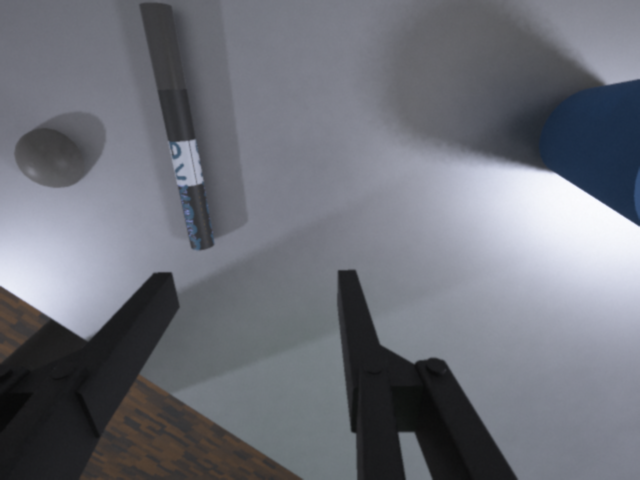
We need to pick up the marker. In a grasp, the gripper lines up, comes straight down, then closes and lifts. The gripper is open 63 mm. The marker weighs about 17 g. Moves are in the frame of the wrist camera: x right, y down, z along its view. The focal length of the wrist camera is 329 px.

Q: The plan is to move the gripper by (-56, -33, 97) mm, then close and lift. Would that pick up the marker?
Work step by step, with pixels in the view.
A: Open fingertips: (157, 220) and (249, 219)
Their height above the table: 6 mm
Way in: clear.
The fingers overlap it by 10 mm from their tips.
Width at the pads: 16 mm
Once gripped, the pads press on it head-on.
Weight: about 17 g
Center of mass: (182, 142), 52 mm horizontally from the middle of where it's gripped
The pads can hold that.
Answer: Yes
